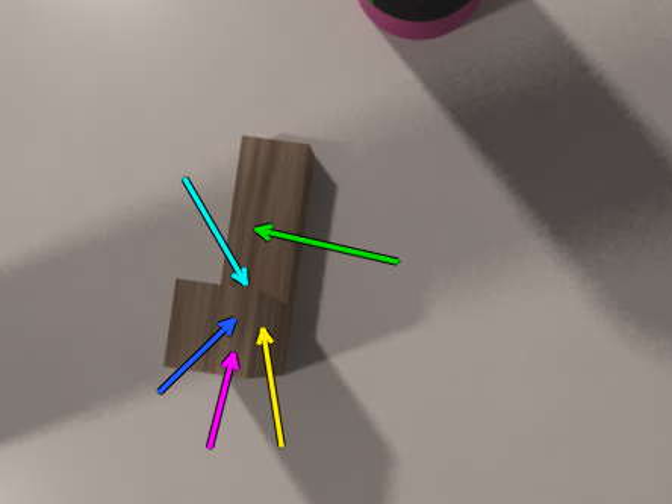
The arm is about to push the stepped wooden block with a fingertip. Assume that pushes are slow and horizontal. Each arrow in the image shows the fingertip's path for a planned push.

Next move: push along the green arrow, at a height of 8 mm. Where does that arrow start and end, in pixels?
From (396, 261) to (257, 229)

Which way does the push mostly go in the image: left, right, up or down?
left

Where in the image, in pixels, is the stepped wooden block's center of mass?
(247, 294)

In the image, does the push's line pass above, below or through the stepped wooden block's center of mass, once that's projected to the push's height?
Above it

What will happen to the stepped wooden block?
It slides, and turns counterclockwise by about 35° (seen from above).
